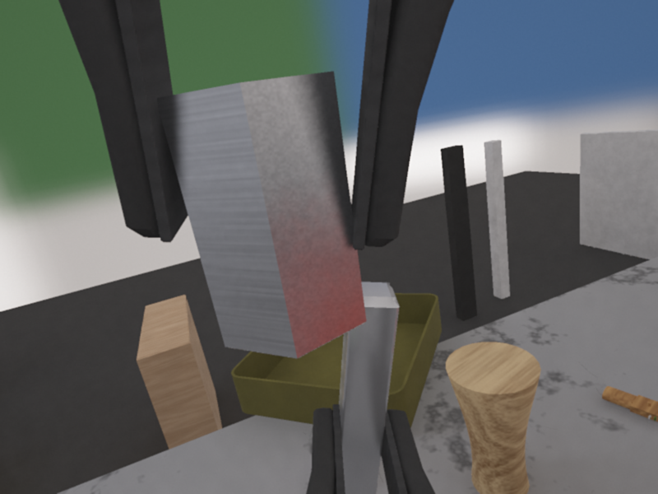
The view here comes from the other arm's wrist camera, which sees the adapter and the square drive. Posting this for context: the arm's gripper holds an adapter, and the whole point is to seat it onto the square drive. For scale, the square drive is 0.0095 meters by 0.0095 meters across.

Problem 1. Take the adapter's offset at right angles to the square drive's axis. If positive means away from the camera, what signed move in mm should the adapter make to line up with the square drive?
+17.6 mm
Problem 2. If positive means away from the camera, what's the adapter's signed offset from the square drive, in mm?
-17.6 mm
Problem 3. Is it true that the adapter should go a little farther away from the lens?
Yes
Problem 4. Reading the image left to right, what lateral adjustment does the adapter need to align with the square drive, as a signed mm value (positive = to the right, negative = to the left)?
+13.1 mm
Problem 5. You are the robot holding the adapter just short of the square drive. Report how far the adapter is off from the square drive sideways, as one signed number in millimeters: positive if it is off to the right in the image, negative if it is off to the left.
-13.1 mm
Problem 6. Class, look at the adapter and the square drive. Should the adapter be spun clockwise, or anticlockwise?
anticlockwise
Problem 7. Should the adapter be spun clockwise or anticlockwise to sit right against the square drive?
anticlockwise
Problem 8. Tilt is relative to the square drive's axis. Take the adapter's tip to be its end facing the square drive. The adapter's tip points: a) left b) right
b
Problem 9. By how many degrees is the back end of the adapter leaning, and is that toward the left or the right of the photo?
11°, toward the left.
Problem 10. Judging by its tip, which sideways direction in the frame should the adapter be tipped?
Left
